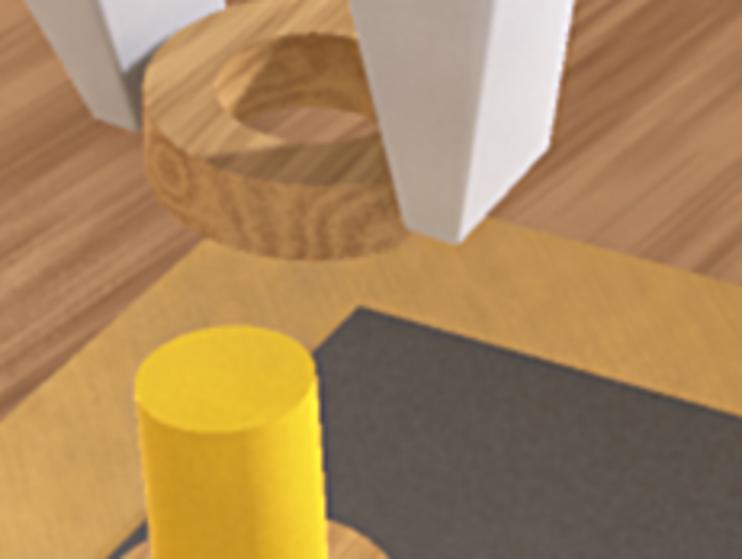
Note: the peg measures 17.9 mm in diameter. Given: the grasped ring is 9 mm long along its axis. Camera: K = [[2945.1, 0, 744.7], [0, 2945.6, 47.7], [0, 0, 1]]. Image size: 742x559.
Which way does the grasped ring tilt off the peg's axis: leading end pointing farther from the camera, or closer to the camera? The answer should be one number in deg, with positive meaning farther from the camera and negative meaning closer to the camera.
+4
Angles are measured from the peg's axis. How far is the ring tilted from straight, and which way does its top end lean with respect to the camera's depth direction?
4 degrees, top end toward the camera
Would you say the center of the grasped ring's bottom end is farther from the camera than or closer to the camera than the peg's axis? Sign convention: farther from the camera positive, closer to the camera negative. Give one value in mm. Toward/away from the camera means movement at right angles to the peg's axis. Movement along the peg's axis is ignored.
+9.7
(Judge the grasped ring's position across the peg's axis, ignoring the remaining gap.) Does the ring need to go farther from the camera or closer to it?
Closer to the camera, by 9.7 mm.
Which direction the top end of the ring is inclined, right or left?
It is inclined to the right.
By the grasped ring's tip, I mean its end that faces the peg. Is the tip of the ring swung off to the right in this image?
No.
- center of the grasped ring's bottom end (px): (313, 161)
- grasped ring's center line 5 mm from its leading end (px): (314, 120)
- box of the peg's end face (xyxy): [134, 326, 314, 432]
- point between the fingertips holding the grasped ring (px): (318, 137)
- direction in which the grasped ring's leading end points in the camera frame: [-0.10, 0.83, 0.54]
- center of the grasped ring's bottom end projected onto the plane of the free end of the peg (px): (322, 313)
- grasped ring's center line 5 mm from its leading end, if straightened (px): (310, 119)
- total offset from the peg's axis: 14.1 mm
